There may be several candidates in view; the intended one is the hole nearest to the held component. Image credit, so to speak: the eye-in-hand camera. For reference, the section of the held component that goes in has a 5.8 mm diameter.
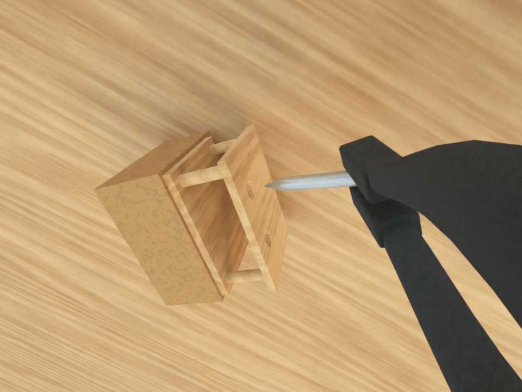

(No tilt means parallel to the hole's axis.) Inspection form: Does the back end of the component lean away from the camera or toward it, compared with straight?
The back end leans 12.2° toward the camera.
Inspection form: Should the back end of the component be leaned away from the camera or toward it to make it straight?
The back end should be leaned 12.2° away from the camera.
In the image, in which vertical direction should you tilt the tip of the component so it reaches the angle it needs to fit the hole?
Down
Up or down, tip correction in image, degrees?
Down 5.5°
